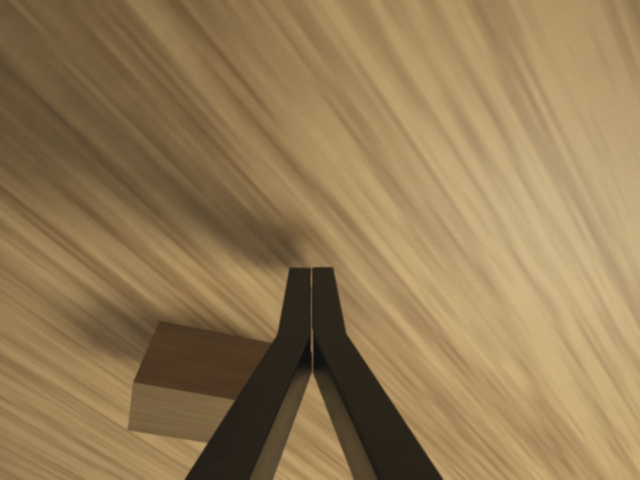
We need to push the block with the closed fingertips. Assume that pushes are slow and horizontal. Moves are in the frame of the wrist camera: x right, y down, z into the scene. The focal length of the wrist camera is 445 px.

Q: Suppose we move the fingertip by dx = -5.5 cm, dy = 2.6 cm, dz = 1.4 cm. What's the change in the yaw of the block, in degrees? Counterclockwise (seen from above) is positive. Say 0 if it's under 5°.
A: 27

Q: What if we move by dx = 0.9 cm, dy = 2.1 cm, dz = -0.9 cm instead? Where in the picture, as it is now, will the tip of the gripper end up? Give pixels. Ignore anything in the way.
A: [340, 360]

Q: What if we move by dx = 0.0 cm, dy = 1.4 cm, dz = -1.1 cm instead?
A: [310, 340]

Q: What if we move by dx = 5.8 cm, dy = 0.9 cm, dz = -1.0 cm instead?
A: [507, 321]

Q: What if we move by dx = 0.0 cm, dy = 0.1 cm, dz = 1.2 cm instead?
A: [312, 287]
